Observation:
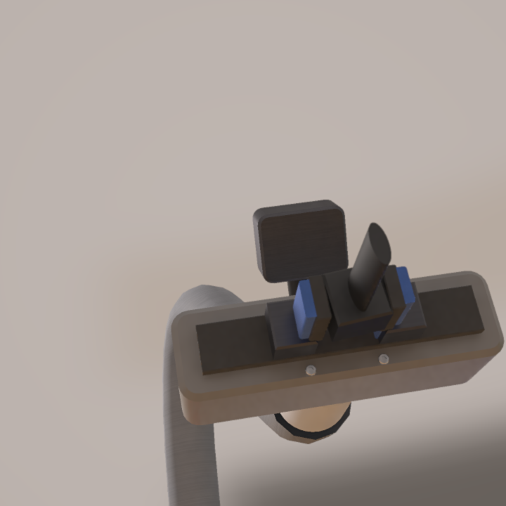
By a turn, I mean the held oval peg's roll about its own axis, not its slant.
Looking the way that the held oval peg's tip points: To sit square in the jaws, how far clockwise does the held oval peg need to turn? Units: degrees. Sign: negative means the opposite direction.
-5
